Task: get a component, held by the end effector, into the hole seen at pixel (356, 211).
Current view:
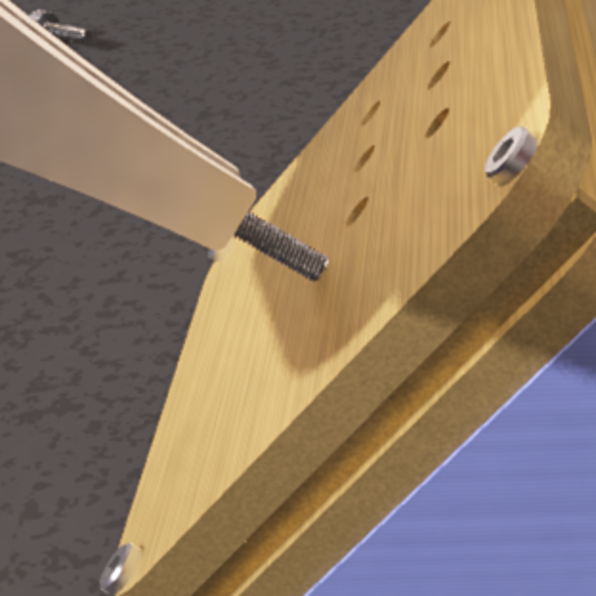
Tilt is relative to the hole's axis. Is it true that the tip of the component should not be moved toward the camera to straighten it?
No

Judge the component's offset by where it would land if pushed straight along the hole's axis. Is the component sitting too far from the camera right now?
No

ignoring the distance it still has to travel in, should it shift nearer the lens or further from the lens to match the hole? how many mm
further from the lens, 4.0 mm

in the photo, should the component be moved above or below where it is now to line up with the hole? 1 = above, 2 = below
1

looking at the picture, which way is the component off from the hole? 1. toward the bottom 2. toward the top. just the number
1

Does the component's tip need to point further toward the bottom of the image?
Yes
